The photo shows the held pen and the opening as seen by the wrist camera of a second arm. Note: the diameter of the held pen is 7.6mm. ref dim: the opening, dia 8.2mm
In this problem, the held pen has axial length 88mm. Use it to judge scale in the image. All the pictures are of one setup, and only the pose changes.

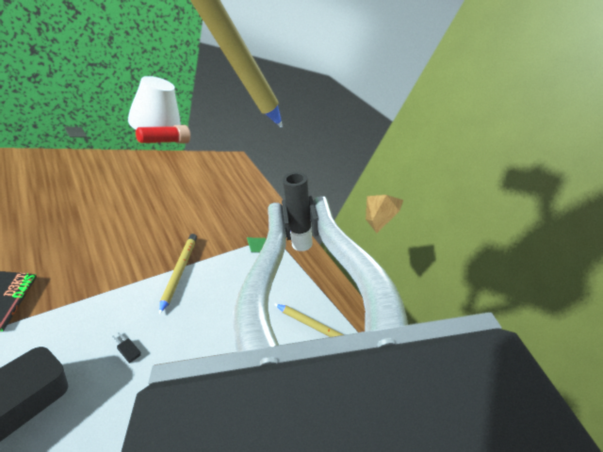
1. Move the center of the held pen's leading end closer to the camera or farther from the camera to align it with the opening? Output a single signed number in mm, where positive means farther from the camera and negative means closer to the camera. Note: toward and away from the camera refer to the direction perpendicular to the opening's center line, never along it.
+1.8
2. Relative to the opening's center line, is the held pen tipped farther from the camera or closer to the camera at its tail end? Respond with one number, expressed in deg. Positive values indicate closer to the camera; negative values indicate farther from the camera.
+6
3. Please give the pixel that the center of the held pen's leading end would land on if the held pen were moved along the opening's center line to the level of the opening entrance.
(288, 181)

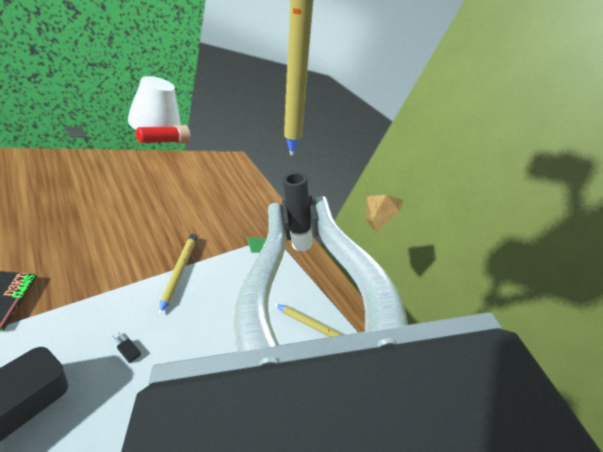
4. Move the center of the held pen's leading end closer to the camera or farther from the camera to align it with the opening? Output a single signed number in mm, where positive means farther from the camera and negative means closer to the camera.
-3.7
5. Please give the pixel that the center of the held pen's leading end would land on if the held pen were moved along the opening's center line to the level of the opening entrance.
(294, 174)
